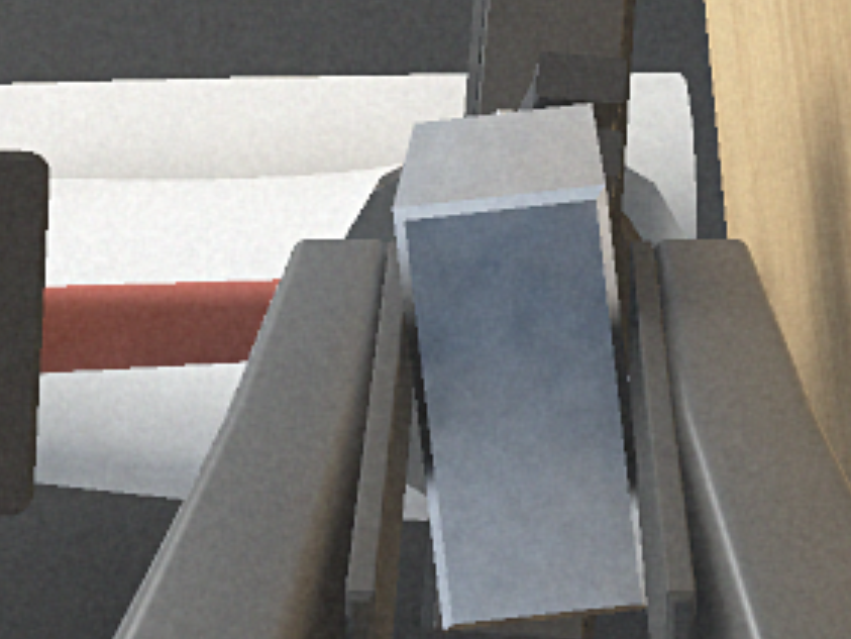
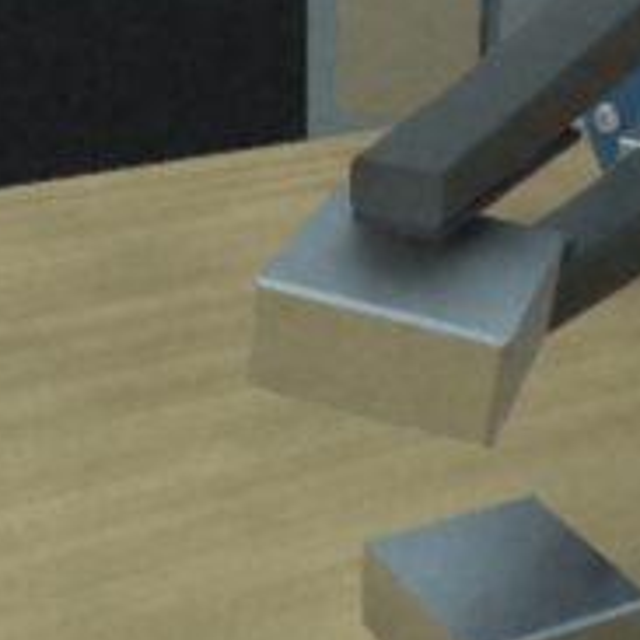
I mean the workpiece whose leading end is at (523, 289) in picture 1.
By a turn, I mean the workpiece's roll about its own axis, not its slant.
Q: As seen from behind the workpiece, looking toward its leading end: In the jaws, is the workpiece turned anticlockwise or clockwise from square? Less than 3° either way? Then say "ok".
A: anticlockwise
